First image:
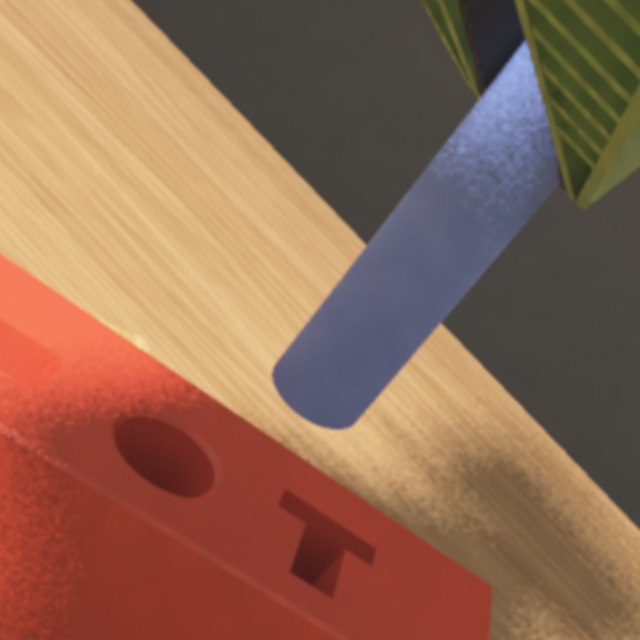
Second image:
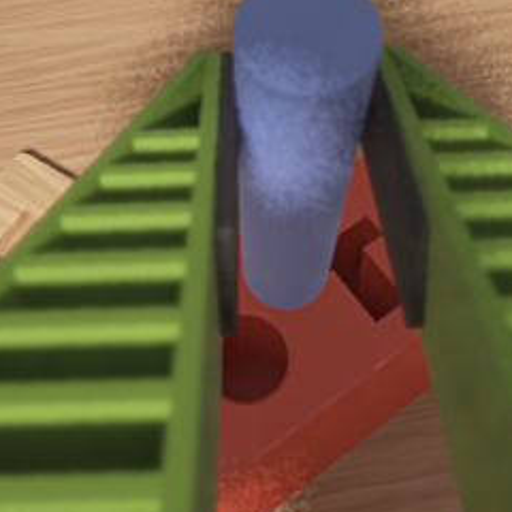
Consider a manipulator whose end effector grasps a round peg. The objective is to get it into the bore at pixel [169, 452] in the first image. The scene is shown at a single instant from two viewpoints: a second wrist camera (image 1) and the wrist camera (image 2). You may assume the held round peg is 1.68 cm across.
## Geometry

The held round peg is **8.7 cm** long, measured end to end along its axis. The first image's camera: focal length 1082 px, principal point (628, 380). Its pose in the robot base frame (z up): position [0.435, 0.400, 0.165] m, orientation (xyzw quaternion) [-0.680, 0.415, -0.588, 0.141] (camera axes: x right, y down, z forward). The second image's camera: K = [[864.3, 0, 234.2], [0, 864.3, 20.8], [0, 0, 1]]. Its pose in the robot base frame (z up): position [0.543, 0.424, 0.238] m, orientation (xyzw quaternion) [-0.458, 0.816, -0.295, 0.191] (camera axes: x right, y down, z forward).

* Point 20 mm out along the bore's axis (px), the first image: (238, 373)
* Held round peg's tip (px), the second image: (285, 265)

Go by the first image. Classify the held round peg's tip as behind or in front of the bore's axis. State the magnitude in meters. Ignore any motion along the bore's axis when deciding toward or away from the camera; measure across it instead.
0.0036 m behind

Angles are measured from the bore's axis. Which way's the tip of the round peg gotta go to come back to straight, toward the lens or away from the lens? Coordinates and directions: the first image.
Toward

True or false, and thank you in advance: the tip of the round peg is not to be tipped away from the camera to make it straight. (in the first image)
True

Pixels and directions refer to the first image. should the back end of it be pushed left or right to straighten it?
right

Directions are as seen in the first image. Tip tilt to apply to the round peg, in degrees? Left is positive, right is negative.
+3°
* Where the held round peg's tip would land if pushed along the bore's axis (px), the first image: (233, 485)

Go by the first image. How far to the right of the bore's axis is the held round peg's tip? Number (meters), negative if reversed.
0.0118

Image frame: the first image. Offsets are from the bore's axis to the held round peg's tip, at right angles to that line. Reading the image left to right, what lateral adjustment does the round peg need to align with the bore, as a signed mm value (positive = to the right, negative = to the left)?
-11.8 mm
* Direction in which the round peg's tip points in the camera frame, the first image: [-0.64, 0.65, 0.40]
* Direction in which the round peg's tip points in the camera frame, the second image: [0.02, 0.54, 0.84]
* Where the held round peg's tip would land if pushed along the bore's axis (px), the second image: (285, 315)
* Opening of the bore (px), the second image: (245, 355)
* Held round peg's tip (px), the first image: (317, 392)

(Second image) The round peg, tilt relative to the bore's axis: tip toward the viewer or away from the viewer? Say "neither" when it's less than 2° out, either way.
Away

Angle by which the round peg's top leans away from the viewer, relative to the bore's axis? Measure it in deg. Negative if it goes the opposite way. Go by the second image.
-8

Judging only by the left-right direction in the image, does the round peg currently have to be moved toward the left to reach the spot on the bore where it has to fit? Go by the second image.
Yes

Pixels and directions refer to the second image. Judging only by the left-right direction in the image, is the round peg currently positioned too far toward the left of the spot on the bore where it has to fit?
No
